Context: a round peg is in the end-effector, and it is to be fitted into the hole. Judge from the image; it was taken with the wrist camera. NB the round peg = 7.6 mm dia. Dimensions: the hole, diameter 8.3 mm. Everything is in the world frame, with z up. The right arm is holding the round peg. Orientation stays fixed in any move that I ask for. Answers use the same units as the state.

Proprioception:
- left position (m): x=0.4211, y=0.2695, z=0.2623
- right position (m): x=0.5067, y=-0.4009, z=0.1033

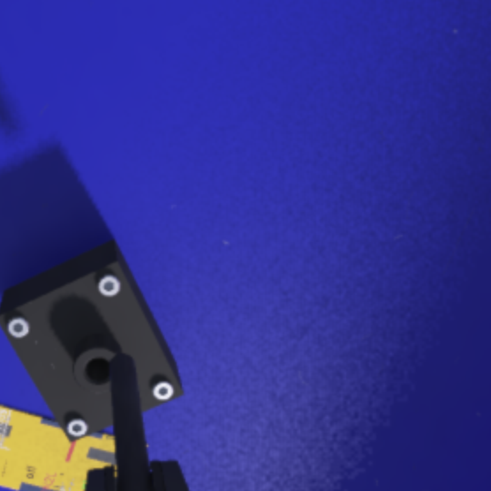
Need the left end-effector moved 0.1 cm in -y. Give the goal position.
x=0.4211, y=0.2685, z=0.2623

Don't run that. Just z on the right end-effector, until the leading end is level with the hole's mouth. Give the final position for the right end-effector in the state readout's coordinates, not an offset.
x=0.5067, y=-0.4009, z=0.0923
